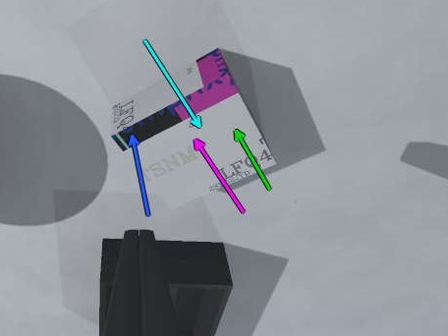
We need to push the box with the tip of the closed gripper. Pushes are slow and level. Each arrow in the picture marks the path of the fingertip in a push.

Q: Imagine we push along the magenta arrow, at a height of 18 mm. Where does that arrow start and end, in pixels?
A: From (243, 211) to (195, 140)

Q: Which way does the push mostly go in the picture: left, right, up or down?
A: up

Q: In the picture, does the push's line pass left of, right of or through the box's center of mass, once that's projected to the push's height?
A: Through it

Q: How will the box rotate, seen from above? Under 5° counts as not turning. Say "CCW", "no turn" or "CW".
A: no turn
